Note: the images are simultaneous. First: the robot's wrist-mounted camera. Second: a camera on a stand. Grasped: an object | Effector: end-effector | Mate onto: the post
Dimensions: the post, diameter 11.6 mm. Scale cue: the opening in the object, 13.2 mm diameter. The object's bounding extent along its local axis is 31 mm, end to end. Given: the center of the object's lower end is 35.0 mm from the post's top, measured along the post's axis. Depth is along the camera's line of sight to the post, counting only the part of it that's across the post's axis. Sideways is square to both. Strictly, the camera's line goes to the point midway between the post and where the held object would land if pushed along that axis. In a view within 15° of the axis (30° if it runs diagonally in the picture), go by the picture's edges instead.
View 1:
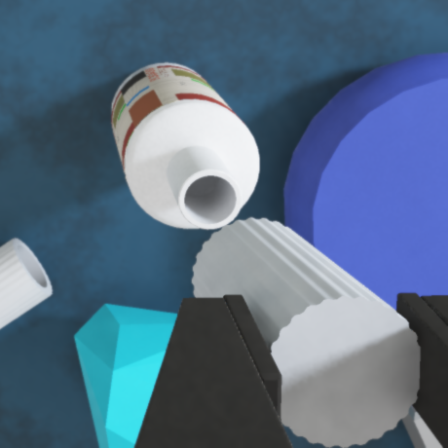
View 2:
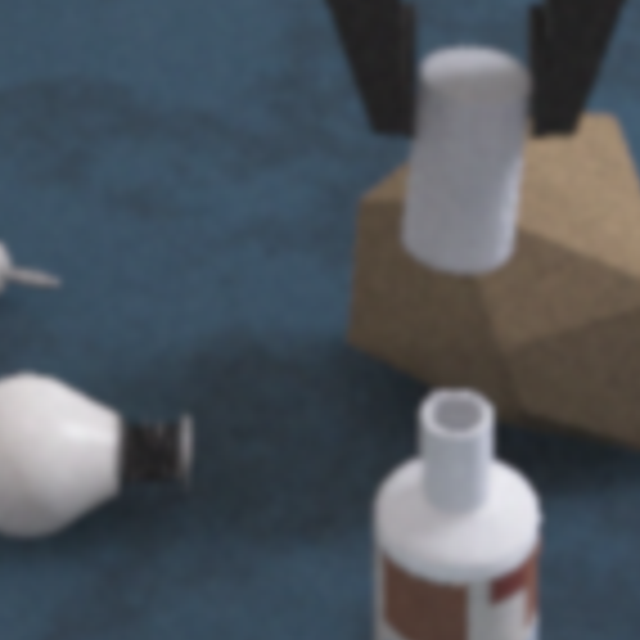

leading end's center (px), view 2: (456, 241)
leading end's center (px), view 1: (252, 276)
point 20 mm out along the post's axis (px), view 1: (232, 240)
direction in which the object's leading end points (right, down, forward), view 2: [-0.06, 0.93, 0.37]
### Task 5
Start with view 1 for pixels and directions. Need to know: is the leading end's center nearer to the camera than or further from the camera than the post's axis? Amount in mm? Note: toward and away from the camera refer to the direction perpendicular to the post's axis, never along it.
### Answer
0.4 mm nearer
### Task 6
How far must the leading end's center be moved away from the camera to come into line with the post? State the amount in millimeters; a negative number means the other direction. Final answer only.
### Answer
0.4
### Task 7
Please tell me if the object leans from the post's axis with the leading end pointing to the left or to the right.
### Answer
left
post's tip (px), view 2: (456, 413)
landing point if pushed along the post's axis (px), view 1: (209, 197)
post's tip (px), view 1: (210, 199)
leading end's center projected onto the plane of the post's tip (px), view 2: (455, 411)
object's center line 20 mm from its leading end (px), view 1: (306, 332)
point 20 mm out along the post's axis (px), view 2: (457, 317)
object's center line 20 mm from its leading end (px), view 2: (469, 135)
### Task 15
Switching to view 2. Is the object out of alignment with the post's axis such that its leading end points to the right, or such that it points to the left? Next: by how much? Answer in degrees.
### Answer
5.7 degrees left
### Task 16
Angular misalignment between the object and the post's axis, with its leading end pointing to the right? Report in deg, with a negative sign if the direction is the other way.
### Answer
-5.7
